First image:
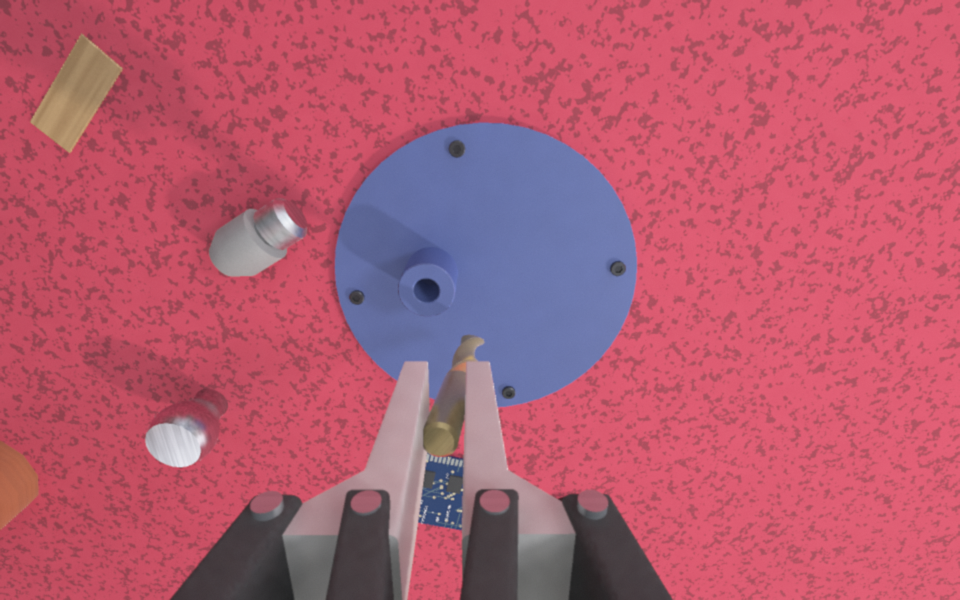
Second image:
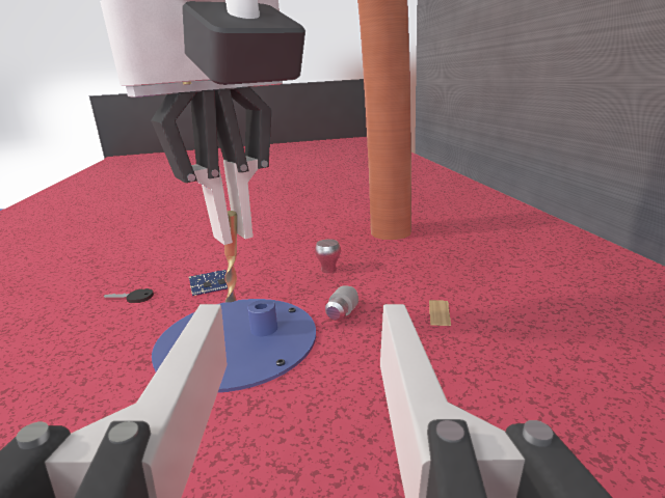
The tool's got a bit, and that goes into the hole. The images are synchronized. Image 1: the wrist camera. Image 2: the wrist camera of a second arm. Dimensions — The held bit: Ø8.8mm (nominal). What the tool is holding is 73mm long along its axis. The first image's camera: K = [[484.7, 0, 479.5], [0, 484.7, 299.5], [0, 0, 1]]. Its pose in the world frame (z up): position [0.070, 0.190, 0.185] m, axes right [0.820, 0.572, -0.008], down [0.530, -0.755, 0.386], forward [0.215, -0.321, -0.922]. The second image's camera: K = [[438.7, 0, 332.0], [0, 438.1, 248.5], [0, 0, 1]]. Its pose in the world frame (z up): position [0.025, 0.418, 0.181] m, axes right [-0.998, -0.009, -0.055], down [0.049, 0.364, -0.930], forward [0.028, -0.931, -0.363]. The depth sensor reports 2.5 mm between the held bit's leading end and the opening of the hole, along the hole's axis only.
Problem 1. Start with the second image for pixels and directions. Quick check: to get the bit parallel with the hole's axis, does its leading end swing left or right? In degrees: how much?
right, 8°

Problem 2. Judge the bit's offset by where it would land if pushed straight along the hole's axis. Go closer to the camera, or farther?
Closer.

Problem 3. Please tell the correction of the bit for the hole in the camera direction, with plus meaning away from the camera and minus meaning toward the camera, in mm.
-11.6 mm

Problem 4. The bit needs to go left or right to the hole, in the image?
Right

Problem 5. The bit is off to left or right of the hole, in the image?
Left

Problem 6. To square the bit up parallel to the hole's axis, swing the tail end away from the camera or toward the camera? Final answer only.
away

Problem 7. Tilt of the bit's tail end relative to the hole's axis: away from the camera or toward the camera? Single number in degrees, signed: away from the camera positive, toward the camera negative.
-7

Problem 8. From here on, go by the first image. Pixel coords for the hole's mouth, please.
[426, 290]

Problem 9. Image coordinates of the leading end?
[472, 340]

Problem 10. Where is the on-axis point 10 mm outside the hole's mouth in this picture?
[423, 301]

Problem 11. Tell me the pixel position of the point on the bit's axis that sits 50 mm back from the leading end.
[453, 397]

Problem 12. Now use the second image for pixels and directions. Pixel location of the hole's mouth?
[261, 305]

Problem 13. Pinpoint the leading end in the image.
[230, 300]

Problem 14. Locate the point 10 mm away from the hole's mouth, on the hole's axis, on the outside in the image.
[259, 294]

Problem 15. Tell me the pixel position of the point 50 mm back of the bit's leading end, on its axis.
[230, 242]

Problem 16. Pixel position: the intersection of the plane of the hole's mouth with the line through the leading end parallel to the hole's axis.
[231, 303]

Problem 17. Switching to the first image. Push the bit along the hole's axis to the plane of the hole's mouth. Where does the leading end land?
[472, 337]
